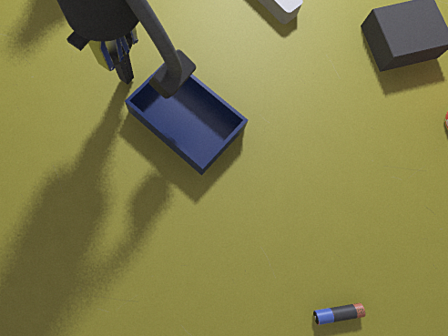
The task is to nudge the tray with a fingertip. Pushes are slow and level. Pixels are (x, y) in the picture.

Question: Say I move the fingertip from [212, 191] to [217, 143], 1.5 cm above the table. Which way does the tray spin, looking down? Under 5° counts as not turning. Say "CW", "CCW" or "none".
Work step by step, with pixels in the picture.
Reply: In the picture, it goes mostly up.
The center of mass is at [186, 117].
The push's line passes right of the center of mass.
Pushing up, right of the center of mass, turns it counterclockwise.
Answer: CCW
